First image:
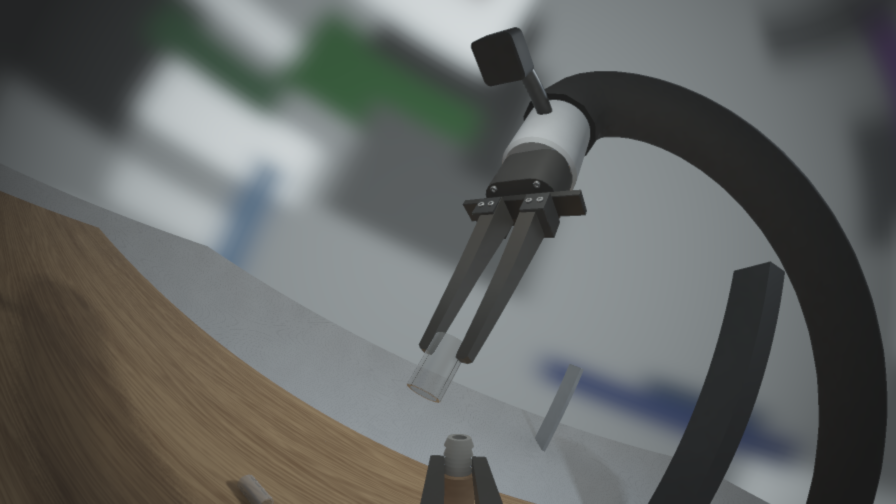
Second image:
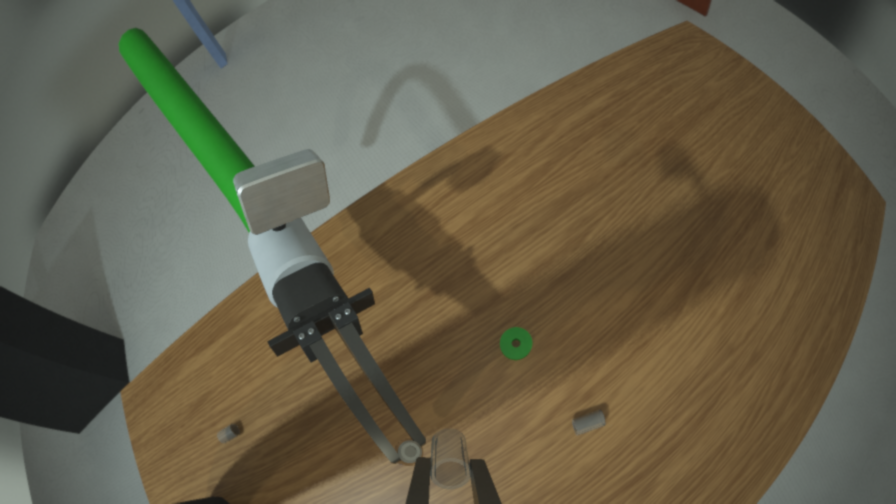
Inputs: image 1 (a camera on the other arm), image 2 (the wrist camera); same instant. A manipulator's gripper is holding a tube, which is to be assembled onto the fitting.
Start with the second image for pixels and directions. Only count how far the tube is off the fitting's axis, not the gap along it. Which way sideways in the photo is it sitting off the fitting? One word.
right

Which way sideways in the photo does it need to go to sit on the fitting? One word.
left

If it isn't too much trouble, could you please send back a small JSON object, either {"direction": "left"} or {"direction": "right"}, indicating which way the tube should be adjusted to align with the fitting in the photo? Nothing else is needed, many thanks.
{"direction": "left"}

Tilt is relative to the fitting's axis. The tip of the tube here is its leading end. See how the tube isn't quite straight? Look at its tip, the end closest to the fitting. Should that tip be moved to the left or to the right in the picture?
Left

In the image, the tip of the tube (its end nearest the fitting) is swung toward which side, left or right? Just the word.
right

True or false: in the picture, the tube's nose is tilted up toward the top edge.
True

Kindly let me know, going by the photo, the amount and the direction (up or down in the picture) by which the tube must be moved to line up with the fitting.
Down, 4.9 mm

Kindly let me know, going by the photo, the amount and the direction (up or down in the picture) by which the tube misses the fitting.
Up, 4.9 mm

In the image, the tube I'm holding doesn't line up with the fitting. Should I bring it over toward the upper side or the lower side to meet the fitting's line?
lower
